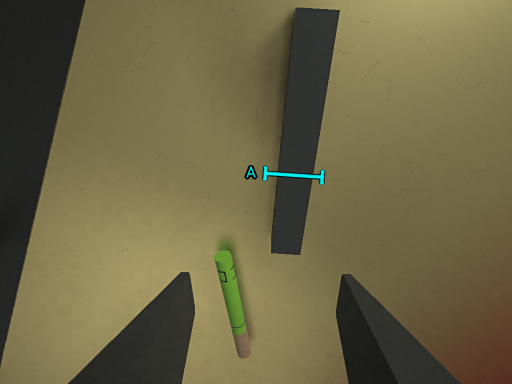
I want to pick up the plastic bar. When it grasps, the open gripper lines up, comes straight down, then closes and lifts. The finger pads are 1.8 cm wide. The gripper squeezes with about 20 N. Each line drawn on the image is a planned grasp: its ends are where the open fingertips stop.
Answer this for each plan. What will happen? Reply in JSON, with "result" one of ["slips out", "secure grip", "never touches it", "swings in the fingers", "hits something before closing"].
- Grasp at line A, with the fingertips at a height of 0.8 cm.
{"result": "secure grip"}
